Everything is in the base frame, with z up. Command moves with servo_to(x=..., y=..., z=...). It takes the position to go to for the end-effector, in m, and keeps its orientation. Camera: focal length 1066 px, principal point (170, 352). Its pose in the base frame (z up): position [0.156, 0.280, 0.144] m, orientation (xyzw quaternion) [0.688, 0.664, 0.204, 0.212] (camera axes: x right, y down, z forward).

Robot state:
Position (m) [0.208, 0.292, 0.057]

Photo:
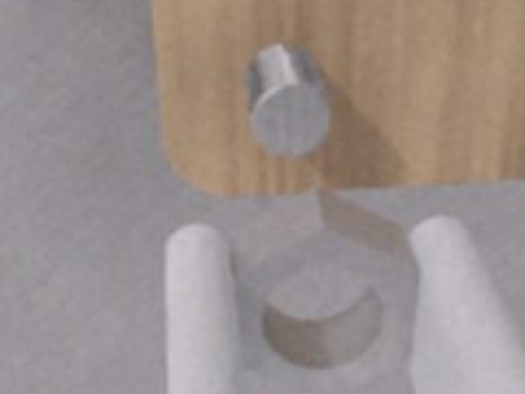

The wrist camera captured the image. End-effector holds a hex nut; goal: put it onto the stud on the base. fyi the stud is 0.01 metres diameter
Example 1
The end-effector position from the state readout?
[0.208, 0.292, 0.057]
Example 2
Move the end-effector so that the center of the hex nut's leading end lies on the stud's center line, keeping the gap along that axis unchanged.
servo_to(x=0.207, y=0.293, z=0.057)
